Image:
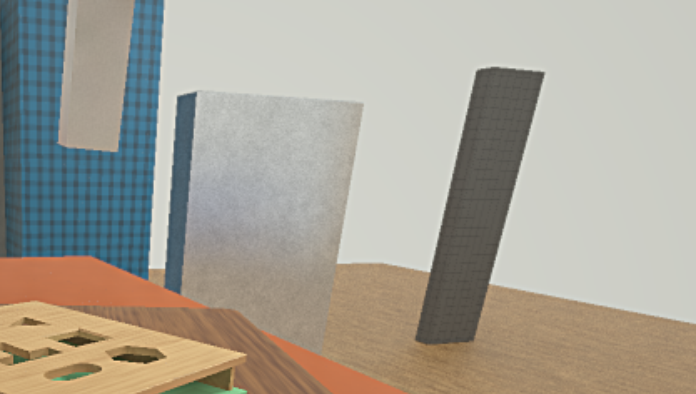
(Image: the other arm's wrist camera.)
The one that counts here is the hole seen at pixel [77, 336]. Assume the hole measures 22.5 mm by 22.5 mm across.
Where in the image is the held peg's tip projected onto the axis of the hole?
(80, 149)
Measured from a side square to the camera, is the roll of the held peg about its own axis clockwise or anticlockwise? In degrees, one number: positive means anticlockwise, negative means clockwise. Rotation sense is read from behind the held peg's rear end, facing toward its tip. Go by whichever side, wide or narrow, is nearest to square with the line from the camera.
12
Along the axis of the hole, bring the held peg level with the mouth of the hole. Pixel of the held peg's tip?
(82, 347)
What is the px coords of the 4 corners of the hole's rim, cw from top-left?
(43, 336), (78, 328), (111, 337), (76, 346)
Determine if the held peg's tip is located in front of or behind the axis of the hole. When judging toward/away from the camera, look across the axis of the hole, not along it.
in front
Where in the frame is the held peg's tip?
(86, 147)
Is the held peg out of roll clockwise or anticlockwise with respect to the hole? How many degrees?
32 deg clockwise
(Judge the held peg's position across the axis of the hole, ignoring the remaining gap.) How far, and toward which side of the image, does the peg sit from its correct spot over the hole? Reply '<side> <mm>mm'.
right 3mm
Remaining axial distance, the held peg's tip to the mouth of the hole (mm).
81 mm
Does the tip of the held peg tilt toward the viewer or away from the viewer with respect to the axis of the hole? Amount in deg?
5 deg away
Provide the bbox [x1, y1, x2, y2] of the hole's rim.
[43, 328, 111, 346]
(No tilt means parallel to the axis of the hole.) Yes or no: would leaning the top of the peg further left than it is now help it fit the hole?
yes
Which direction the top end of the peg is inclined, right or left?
It is inclined to the right.
